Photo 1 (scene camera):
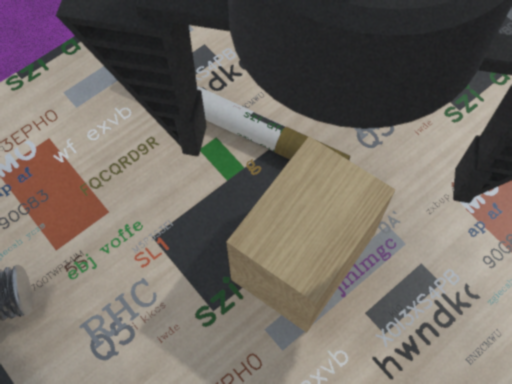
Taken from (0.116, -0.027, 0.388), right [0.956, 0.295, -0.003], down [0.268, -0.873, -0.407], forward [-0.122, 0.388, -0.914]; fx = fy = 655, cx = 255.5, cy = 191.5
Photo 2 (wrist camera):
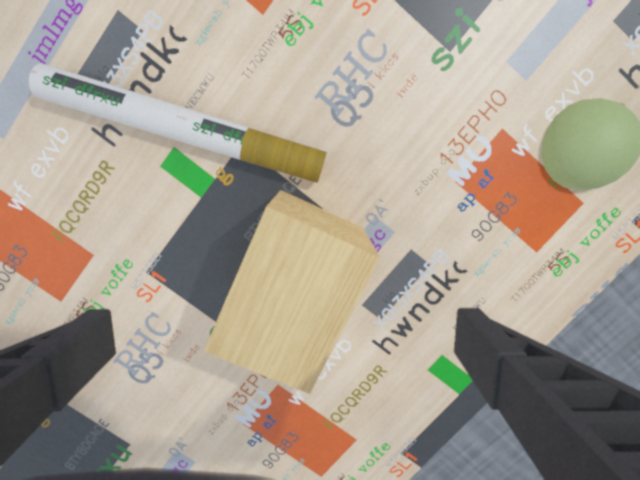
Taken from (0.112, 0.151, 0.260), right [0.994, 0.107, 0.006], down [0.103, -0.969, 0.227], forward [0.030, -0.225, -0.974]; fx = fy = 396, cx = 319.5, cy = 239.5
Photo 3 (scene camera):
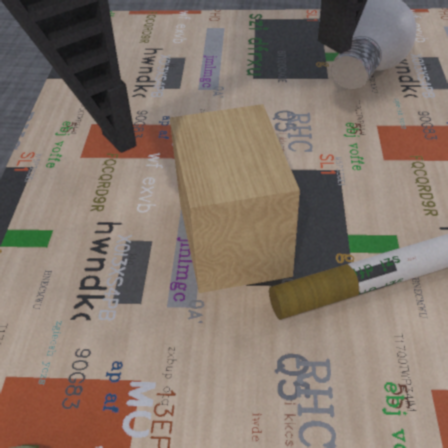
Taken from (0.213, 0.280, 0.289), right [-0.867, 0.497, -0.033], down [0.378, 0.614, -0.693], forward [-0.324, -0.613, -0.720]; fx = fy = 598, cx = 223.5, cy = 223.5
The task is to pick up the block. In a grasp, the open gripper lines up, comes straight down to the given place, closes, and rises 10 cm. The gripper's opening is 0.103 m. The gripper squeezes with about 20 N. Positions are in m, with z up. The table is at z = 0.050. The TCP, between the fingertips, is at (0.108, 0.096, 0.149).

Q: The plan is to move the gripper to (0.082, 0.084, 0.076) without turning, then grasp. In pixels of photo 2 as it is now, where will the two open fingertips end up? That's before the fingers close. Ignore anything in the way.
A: (137, 280) and (348, 279)

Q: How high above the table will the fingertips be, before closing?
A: 0.026 m

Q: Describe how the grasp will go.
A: A finger hits the block on the way in.

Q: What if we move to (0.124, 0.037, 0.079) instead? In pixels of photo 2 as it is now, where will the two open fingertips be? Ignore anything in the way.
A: (217, 377) and (419, 376)

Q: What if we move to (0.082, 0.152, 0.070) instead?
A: (143, 139) and (366, 138)

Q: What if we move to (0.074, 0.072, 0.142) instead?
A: (23, 377) and (334, 376)

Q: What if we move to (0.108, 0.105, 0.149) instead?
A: (116, 303) and (461, 302)
